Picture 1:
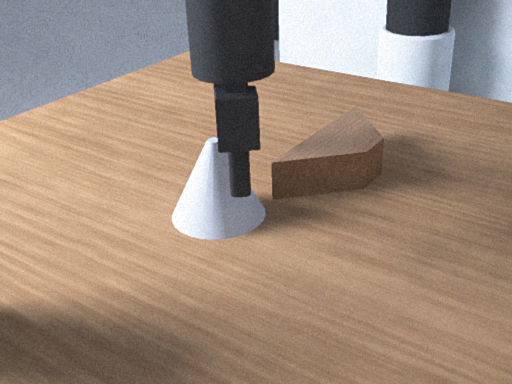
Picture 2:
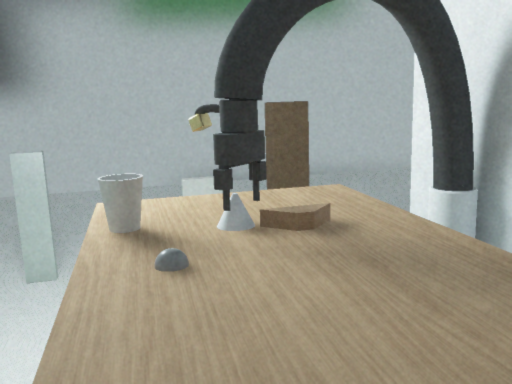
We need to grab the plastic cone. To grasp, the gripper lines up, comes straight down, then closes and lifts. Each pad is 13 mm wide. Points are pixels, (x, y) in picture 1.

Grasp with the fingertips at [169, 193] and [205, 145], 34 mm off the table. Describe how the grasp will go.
A finger catches its edge, and pushes it aside.
